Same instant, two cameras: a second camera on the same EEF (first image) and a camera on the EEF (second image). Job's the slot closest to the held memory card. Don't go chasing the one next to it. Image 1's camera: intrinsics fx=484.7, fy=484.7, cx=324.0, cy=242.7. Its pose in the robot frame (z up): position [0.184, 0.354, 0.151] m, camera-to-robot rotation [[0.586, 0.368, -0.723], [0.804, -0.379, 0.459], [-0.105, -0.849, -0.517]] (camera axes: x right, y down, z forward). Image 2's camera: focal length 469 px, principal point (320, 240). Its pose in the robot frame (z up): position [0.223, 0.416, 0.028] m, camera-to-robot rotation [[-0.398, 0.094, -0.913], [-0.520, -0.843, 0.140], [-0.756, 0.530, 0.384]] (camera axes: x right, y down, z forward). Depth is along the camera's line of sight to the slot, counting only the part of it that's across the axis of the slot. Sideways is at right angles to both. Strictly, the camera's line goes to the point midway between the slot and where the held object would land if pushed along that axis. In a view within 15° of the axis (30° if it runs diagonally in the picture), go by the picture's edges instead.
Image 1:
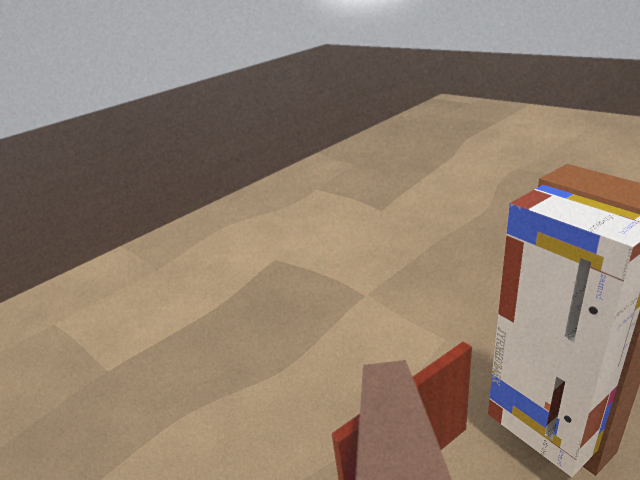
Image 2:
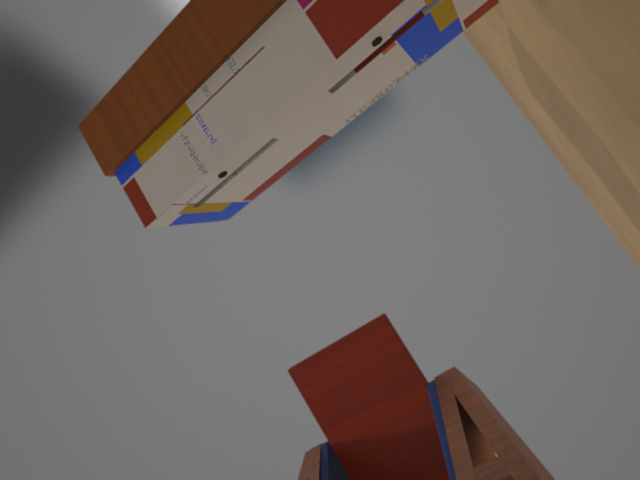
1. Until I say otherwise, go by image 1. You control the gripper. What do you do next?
It's lined up and straight, so guide it straight in.
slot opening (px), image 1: (576, 302)
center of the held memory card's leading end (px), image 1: (465, 387)
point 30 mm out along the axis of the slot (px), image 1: (497, 363)
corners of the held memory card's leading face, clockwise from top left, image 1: (463, 340), (472, 346), (466, 429), (459, 422)
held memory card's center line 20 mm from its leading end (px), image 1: (392, 443)
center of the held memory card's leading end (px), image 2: (334, 342)
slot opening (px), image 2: (233, 174)
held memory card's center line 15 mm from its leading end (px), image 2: (374, 410)
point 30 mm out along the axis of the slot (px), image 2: (308, 298)
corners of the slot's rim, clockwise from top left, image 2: (191, 207), (272, 137), (279, 139), (199, 207)
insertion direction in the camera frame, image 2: [-0.52, -0.84, 0.14]
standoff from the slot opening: 40.0 mm
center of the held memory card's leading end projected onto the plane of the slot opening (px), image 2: (233, 175)
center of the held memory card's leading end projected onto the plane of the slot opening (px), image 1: (576, 301)
